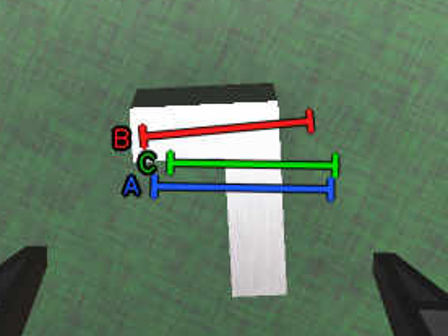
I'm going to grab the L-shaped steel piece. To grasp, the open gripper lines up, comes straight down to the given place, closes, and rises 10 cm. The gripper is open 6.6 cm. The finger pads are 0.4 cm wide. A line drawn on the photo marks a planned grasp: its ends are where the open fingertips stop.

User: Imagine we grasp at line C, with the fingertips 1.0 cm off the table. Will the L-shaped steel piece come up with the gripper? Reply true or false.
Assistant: true
